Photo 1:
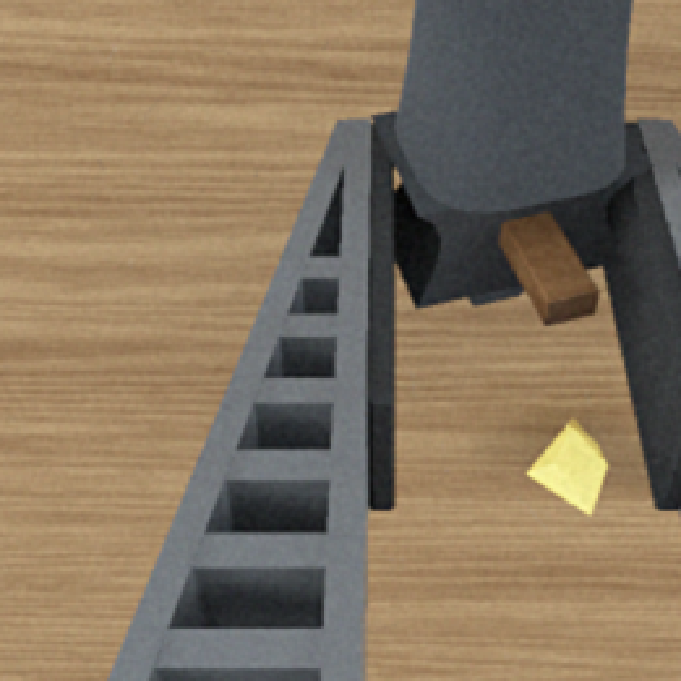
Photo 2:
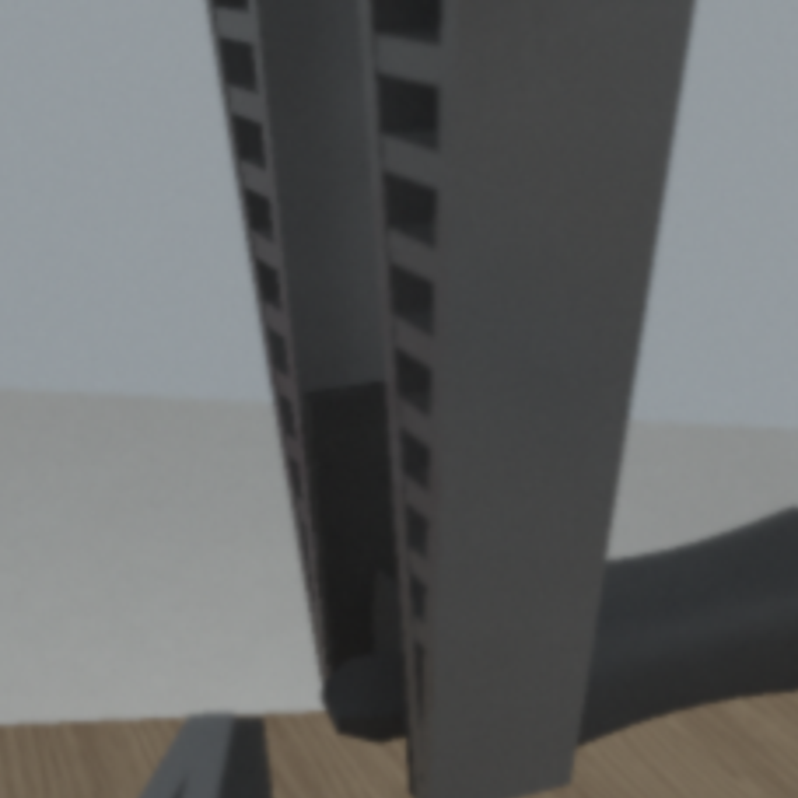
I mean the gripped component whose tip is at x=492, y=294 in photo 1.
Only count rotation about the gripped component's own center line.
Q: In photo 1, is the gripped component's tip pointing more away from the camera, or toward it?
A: Away

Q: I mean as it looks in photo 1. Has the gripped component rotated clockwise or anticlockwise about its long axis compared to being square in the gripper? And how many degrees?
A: Anticlockwise, 17.0°
